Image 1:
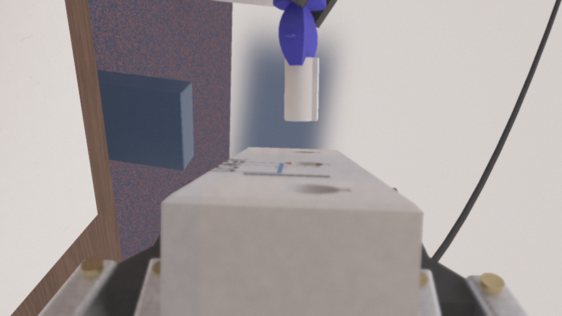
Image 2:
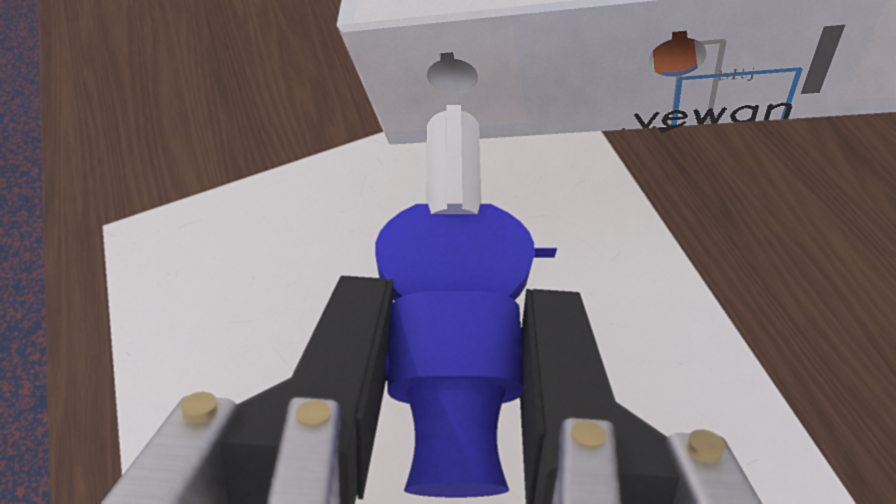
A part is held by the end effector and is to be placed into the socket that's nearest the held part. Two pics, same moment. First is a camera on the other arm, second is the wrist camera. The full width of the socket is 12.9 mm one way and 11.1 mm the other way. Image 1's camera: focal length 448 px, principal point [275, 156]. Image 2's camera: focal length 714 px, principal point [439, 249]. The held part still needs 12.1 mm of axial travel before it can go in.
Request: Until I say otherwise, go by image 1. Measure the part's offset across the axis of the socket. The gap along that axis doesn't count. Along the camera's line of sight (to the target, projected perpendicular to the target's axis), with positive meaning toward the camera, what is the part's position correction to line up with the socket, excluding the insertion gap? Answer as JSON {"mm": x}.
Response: {"mm": -0.7}
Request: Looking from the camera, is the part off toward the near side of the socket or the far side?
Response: Near side
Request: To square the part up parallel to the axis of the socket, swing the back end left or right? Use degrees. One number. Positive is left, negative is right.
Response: -1.2
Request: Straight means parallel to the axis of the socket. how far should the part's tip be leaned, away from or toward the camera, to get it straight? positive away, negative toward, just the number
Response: -4.1°
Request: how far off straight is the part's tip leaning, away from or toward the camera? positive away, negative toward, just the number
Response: +4.1°
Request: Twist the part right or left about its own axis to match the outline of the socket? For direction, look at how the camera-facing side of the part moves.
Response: right
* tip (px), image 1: [298, 120]
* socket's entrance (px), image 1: [301, 152]
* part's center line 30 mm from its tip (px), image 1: [299, 39]
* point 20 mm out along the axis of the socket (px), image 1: [303, 99]
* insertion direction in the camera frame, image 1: [-0.03, 1.00, 0.08]
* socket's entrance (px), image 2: [452, 76]
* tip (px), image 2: [453, 125]
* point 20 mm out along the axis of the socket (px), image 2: [445, 152]
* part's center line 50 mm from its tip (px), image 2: [455, 354]
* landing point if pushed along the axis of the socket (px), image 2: [456, 81]
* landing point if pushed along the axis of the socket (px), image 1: [297, 152]
